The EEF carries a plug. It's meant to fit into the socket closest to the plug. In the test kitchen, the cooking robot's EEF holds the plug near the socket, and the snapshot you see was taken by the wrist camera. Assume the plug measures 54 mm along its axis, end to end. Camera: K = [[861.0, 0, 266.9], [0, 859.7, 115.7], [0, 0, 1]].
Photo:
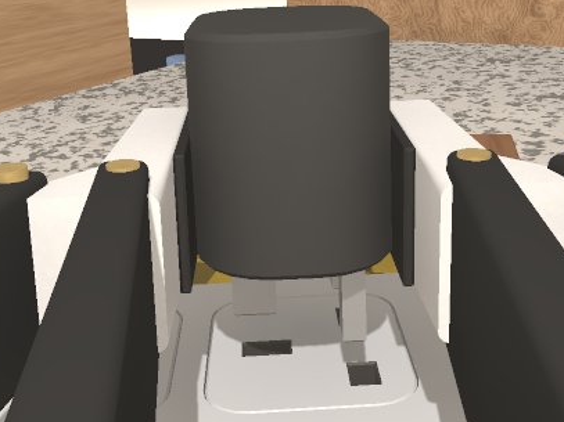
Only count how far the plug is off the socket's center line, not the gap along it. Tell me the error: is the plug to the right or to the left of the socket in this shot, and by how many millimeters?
To the left, 2 millimeters
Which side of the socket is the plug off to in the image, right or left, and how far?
Left, 2 mm
